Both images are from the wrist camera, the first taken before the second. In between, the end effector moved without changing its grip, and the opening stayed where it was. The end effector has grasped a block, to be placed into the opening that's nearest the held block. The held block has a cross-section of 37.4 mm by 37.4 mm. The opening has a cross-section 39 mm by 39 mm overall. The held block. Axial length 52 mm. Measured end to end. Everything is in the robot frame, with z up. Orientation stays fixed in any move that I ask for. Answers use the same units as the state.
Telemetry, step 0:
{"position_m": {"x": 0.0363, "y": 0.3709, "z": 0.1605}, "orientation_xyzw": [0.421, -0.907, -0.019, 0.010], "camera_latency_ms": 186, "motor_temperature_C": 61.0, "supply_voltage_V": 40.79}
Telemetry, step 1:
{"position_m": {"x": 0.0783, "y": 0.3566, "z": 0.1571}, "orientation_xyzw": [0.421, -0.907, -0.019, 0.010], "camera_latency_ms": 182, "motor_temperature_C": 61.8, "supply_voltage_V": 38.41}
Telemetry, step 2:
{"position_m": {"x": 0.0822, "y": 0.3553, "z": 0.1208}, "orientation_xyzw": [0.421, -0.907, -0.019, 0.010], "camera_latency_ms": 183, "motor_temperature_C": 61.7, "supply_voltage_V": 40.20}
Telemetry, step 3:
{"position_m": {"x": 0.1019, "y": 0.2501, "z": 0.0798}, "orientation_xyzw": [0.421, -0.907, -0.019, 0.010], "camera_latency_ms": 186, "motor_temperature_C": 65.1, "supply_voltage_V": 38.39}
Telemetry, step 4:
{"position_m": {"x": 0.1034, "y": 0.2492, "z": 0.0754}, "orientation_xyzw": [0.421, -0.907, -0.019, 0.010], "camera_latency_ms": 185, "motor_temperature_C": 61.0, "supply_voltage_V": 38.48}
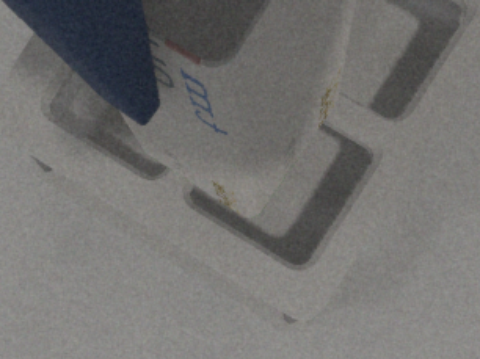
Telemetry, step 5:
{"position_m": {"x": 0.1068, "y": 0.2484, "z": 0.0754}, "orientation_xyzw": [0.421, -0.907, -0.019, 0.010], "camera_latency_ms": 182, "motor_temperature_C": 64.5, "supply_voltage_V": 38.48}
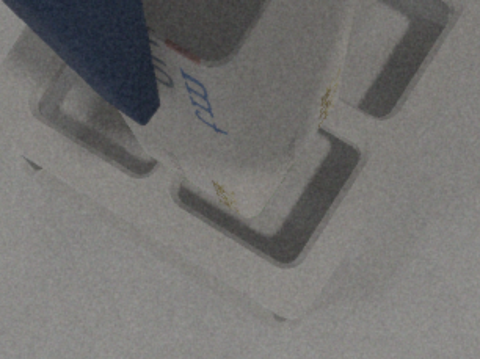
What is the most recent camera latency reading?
182 ms

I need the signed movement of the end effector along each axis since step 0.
{"x": 0.0705, "y": -0.1225, "z": -0.0851}
